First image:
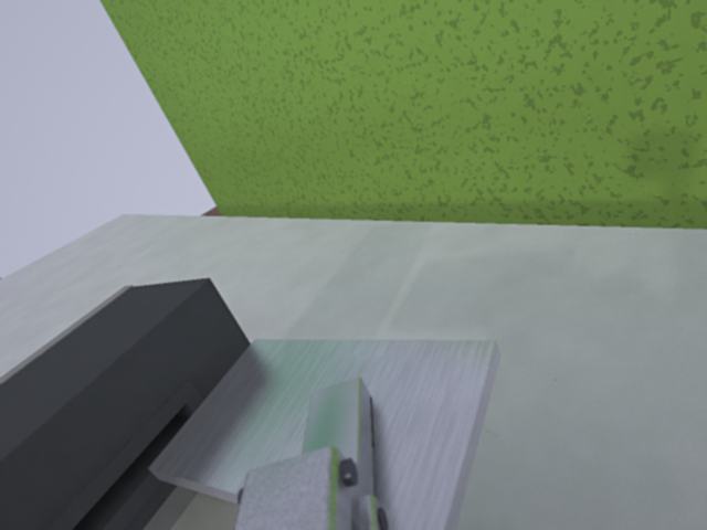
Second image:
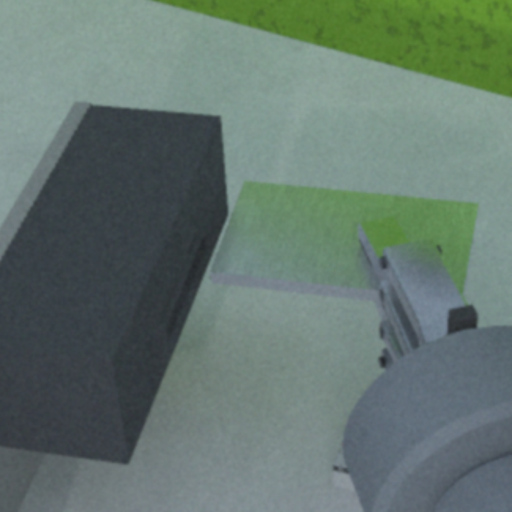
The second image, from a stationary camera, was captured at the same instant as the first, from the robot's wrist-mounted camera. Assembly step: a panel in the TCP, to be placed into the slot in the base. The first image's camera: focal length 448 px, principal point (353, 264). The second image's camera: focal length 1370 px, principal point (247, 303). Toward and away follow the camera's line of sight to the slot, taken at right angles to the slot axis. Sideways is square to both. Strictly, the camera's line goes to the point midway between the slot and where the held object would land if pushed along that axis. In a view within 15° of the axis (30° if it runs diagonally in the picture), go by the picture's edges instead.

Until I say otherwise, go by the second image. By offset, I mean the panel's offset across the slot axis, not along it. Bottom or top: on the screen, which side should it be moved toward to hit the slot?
bottom

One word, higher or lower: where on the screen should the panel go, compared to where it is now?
lower

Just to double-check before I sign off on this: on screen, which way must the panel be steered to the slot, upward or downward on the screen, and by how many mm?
Downward, 21.9 mm

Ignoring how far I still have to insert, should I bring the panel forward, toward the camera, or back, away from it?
I should bring it forward.

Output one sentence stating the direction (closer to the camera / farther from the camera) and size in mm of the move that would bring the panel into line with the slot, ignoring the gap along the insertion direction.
Move it 24.8 mm closer to the camera.

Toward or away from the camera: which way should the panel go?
Toward the camera
